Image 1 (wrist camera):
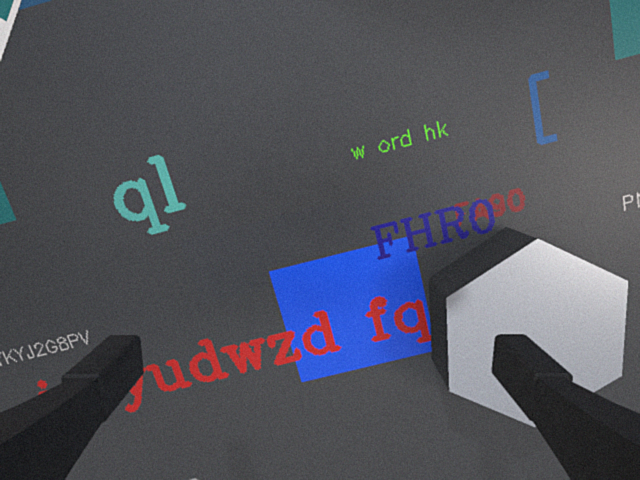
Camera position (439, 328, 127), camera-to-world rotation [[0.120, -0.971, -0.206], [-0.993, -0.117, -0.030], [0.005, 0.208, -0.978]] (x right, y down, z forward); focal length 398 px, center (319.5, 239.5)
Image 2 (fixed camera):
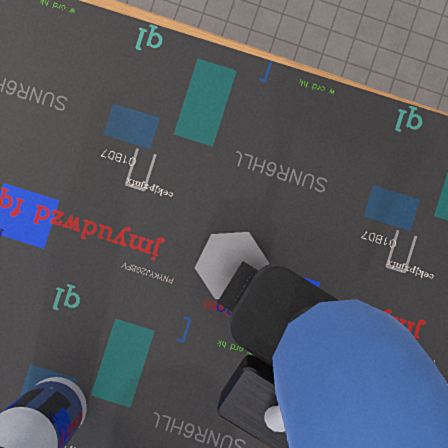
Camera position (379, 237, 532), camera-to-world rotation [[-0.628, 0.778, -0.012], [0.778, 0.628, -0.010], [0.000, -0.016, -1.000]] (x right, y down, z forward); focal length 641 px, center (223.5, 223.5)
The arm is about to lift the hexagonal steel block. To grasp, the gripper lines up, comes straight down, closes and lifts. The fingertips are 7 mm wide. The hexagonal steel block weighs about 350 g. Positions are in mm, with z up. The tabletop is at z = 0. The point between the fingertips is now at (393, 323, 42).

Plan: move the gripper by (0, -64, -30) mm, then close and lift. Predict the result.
It's held firmly, and lifts cleanly.
